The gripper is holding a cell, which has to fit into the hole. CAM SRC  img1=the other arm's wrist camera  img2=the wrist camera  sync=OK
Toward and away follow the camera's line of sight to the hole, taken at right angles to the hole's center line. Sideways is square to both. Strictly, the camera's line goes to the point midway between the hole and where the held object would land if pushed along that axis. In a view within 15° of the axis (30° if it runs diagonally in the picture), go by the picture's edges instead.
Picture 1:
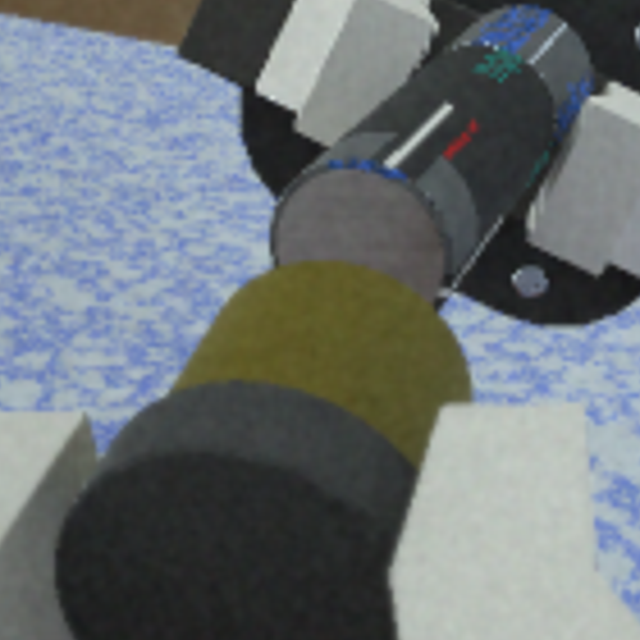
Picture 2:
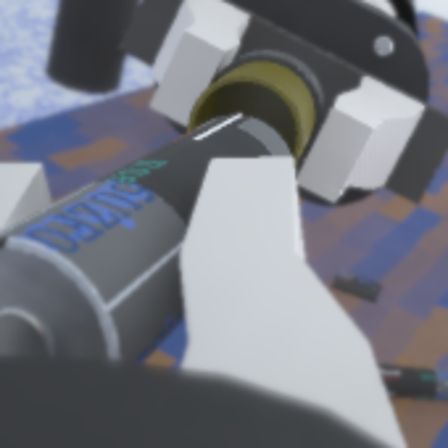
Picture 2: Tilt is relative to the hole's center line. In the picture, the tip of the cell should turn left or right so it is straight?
left

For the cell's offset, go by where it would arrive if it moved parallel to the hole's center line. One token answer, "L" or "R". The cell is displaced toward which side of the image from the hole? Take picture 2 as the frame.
R

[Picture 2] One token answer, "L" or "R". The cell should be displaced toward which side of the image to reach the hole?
L

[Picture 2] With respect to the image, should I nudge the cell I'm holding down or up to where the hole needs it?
up

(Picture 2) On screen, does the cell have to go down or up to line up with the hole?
Up

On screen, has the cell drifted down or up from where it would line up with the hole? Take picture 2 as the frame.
Down
